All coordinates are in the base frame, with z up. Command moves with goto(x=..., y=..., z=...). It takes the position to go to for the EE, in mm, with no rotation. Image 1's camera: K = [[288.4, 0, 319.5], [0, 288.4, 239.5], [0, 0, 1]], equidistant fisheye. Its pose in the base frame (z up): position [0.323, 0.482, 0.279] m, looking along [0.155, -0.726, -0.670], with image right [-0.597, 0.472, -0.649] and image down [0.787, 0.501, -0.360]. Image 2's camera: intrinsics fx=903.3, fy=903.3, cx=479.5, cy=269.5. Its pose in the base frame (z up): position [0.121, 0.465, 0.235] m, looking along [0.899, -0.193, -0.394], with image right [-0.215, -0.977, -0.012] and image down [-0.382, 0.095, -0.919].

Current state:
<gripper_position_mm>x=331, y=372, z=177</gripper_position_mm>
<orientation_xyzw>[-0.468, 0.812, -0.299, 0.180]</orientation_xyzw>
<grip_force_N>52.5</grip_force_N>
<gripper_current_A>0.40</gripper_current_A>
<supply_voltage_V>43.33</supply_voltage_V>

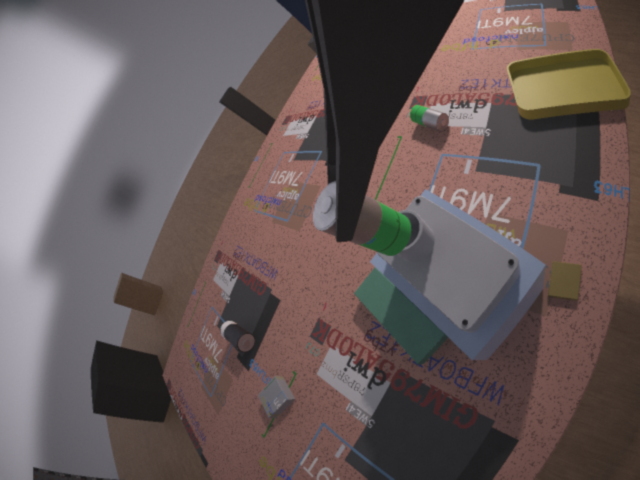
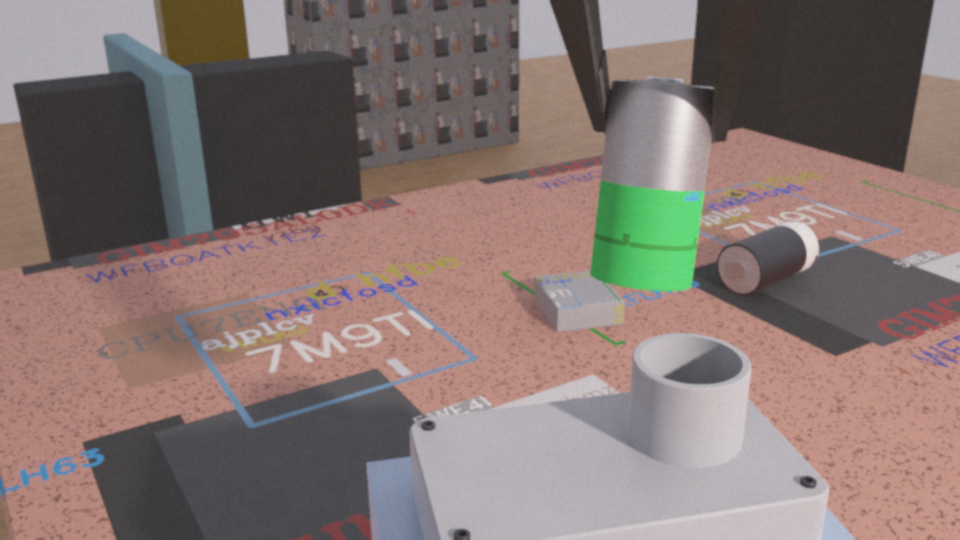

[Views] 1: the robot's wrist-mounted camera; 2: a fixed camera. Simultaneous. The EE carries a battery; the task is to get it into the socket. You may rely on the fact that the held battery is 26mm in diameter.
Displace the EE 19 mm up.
goto(x=331, y=372, z=196)
